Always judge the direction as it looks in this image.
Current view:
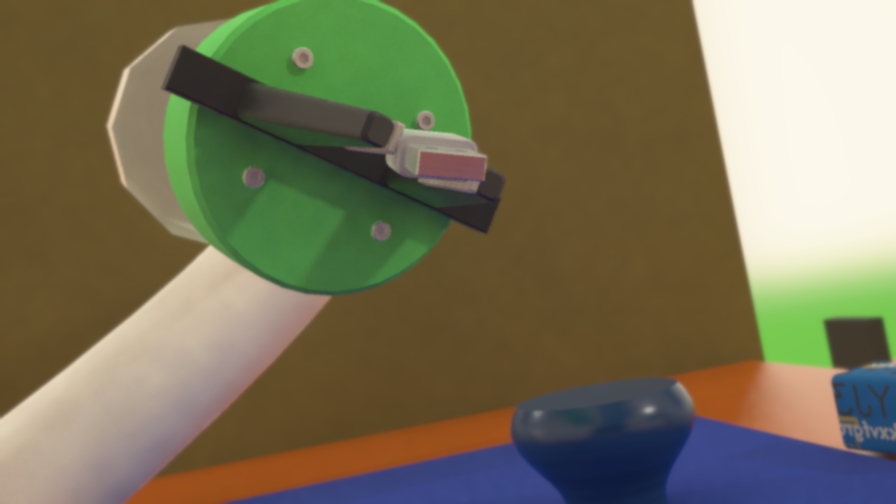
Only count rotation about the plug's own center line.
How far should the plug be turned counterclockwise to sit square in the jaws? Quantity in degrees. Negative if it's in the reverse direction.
-20
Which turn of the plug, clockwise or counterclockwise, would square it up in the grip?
clockwise
